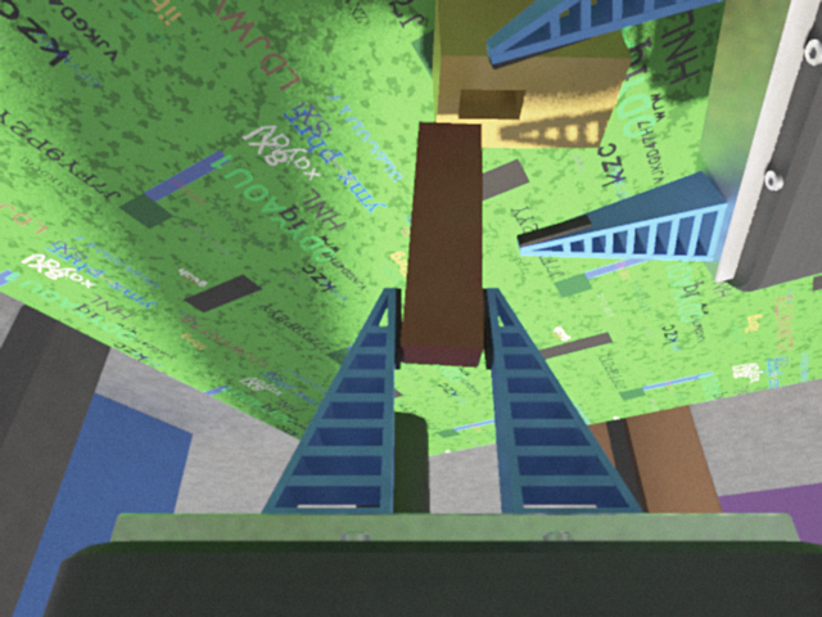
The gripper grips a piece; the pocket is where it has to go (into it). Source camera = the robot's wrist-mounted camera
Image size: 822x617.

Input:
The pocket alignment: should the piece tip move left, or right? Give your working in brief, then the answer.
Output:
Tip at (449, 132), pocket at (491, 105)
Gap along the axis ≈ 11.8 mm
Pushed straight in, it lands at (448, 109)
Its miss has a component of 43.2 px left
Scale that way ≈ 3.19 px/mm
Offset = 43.2 / 3.19 = 13.5 mm
Answer: right
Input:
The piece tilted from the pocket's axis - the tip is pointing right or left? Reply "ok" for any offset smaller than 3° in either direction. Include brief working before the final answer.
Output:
Tip at (449, 132)
50 mm back along its center line: (444, 268)
If it were straight, that would be at (457, 258)
The difference has a component of 15.0 px left
At about 3.91 px/mm, that's 15.0 / 3.91 = 3.8 mm
Its back end leans asin(3.8 / 50) = 4° that way, so its tip points right
Answer: right
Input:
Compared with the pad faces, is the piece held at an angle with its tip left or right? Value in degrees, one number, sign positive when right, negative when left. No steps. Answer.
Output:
4
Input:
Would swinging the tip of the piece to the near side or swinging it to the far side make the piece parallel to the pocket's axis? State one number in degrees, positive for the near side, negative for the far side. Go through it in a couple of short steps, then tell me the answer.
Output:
Tip at (449, 132)
50 mm back along its center line: (444, 268)
If it were straight, that would be at (457, 258)
The difference has a component of 8.9 px to the far side
At about 2.5 px/mm, that's 8.9 / 2.5 = 3.6 mm
Its back end leans asin(3.6 / 50) = 4° that way, so its tip points to the near side
Answer: -4
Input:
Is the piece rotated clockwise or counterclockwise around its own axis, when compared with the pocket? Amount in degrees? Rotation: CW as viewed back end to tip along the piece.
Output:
counterclockwise, 1°
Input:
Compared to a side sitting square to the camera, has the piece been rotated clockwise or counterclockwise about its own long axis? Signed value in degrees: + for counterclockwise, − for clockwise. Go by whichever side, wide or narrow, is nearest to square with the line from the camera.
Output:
-2
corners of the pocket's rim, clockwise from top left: (460, 89), (526, 90), (519, 120), (457, 119)
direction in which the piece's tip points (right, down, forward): [0.06, -0.86, 0.50]
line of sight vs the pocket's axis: 35°
